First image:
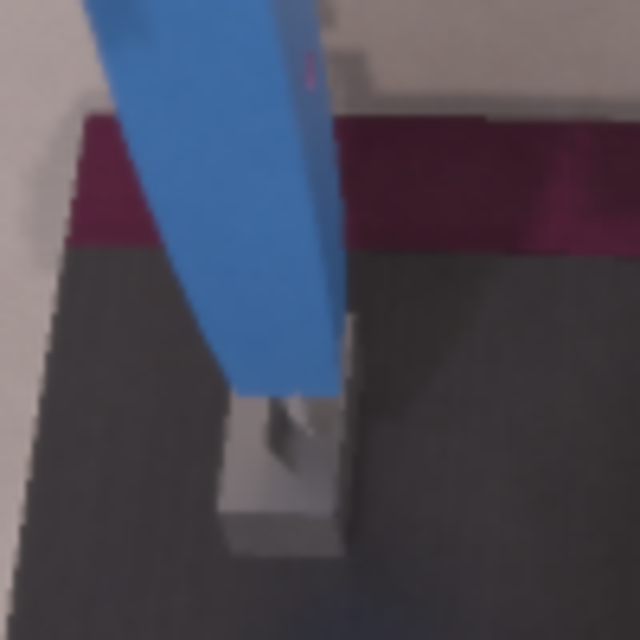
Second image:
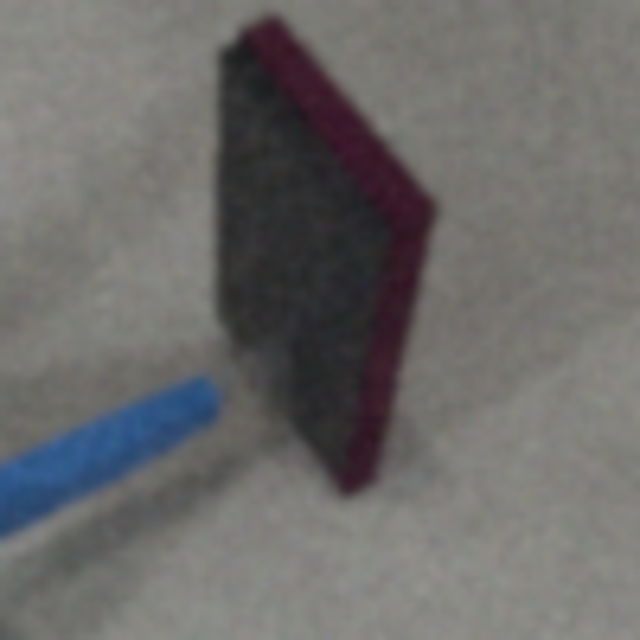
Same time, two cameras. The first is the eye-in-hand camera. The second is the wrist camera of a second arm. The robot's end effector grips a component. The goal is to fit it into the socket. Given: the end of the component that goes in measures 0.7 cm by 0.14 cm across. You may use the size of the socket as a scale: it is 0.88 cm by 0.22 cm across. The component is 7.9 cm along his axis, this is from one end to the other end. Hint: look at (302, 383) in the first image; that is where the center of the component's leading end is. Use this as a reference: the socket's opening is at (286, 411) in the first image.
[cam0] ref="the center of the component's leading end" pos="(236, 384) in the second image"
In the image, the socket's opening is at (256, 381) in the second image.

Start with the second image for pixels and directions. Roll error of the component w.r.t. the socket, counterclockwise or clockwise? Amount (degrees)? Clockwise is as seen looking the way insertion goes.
2° counterclockwise

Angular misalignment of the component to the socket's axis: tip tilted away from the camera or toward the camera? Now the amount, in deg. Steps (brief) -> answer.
If it were straight, the component would be seen about 74° from end-on
It's seen about 73° from end-on
Its tail end leans 74 - 73 = 1° toward the camera, so its tip points away from the camera
So: 1° away

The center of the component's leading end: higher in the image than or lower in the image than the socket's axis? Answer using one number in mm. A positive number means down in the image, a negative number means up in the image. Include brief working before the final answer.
Tip at (236, 384), socket at (256, 381)
Gap along the axis ≈ 3.6 mm
Pushed straight in, it lands at (252, 375)
Its miss has a component of 7.0 px up in the image
Scale that way ≈ 5.46 px/mm
Offset = 7.0 / 5.46 = 1.3 mm
So: -1.3

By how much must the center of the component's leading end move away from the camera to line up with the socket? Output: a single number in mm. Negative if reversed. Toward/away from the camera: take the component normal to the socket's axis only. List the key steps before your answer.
The second image: tip at (236, 384), socket at (256, 381)
The first image: tip at (302, 383), socket at (286, 411)
Let g be the gap along the axis, d the offset away from the second image's camera, and s the offset downward in the second image
s ≈ -1.3 mm
In the second image it looks 3.6 mm out along the axis: 0.96 g + 0.29 d = 3.6
In the first image it looks 1.3 mm across the axis (right is positive): 0.69 d - 0.73 s = 1.3
Solving: g = 3.6 mm, d = 0.5 mm
So: -0.5
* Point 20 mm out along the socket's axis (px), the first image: (243, 231)
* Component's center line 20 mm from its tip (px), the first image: (256, 202)
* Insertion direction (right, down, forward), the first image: [0.00, 0.37, 0.93]
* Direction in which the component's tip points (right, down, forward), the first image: [0.01, 0.35, 0.94]
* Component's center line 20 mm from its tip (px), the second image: (141, 432)
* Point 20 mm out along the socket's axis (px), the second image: (161, 430)
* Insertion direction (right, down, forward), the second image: [0.87, -0.44, 0.23]
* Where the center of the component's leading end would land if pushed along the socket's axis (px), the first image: (309, 412)
